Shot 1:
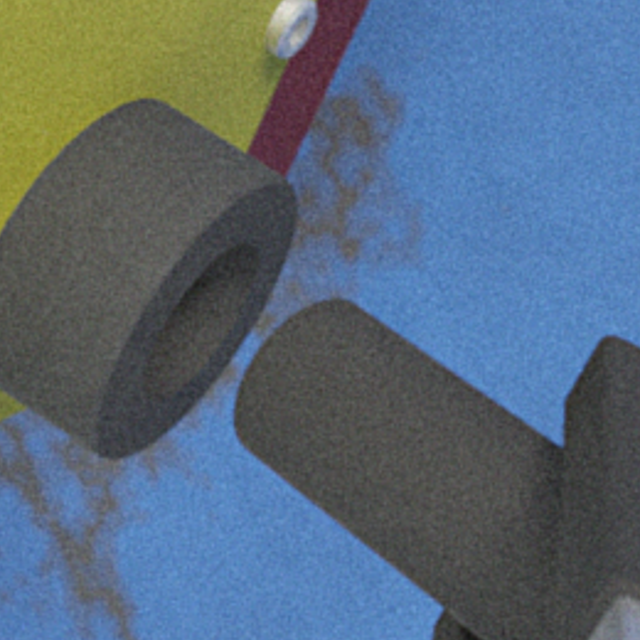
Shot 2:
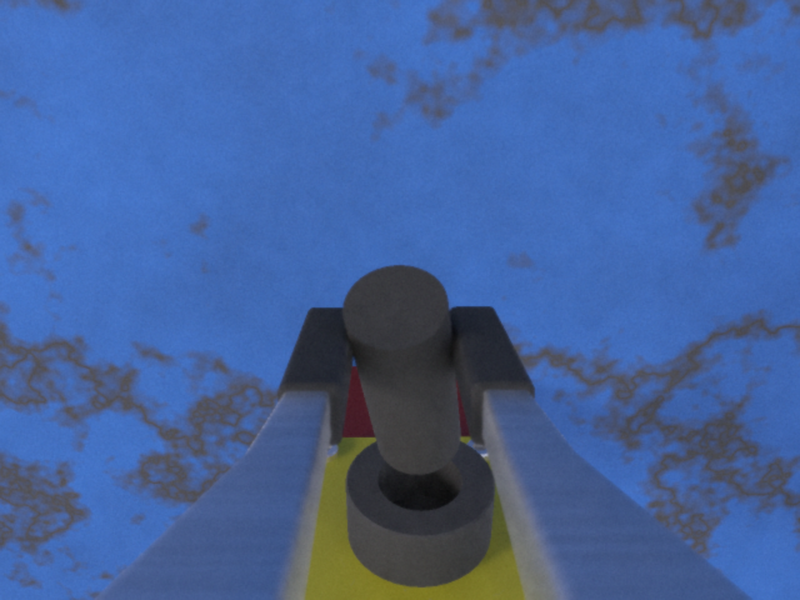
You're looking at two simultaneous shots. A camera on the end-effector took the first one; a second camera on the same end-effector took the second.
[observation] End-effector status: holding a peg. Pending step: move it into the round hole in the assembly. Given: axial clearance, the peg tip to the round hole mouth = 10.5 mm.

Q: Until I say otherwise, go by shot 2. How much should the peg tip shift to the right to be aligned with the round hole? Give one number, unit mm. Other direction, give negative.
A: 0.4

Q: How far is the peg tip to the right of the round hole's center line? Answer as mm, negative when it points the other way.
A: -0.4

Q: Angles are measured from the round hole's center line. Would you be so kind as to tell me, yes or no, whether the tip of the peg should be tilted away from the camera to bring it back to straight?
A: No

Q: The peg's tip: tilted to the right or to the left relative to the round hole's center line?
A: right

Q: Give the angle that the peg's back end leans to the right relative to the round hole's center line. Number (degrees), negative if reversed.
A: -5

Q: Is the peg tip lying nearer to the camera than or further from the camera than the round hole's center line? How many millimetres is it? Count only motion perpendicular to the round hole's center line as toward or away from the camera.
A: further, 0.9 mm
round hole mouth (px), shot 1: [202, 322]
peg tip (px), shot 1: [304, 378]
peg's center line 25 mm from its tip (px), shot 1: [507, 530]
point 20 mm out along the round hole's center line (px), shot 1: [387, 443]
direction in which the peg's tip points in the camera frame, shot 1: [-0.71, -0.49, 0.50]
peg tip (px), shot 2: [418, 435]
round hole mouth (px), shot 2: [420, 479]
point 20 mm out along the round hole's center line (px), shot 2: [421, 400]
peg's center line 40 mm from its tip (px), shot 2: [396, 311]
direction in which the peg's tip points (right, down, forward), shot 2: [0.11, 0.61, 0.79]
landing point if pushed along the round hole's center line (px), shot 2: [418, 476]
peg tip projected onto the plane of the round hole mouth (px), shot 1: [208, 316]
